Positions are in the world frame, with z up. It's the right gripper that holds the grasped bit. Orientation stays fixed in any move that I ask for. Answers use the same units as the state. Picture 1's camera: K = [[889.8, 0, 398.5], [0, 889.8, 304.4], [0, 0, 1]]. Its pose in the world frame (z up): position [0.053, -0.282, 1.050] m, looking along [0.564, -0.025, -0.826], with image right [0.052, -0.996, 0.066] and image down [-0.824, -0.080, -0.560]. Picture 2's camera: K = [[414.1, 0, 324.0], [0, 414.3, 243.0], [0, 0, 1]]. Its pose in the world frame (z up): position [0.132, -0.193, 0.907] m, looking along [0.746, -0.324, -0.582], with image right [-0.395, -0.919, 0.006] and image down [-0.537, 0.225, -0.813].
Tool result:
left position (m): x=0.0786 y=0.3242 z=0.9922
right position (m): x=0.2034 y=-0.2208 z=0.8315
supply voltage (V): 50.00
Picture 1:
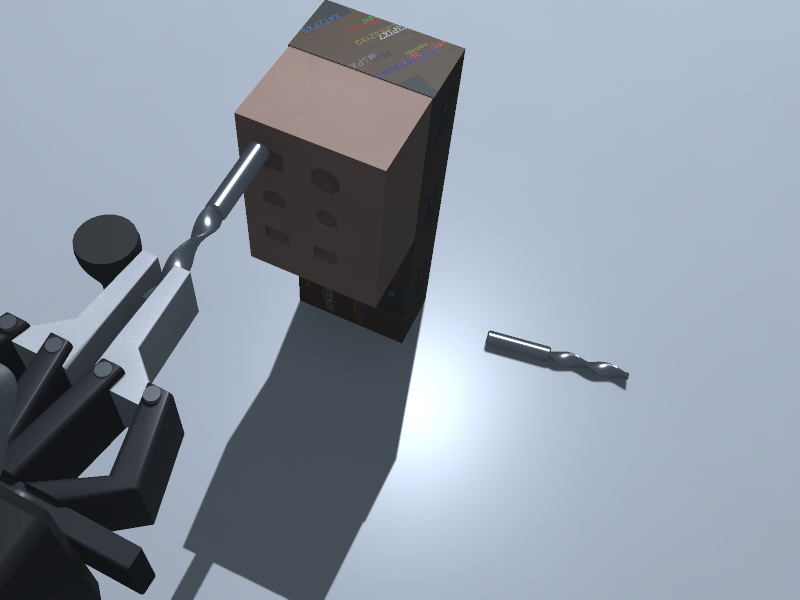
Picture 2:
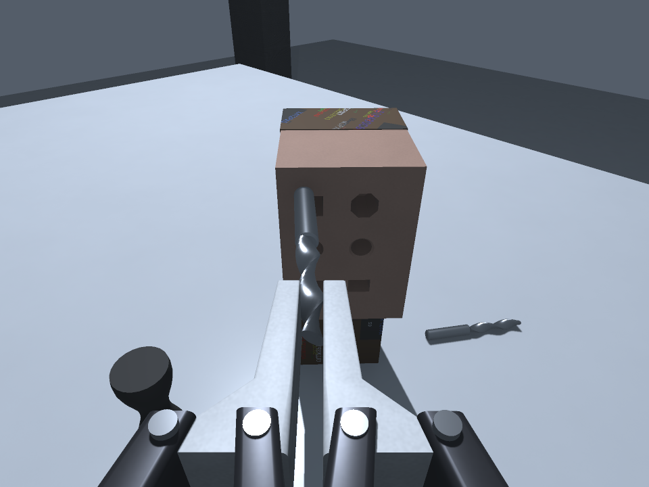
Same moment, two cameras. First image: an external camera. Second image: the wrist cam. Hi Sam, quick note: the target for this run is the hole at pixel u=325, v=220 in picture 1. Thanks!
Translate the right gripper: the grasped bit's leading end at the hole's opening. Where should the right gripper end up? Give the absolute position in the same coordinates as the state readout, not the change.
x=0.1968 y=-0.2429 z=0.8051
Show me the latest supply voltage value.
50.00 V
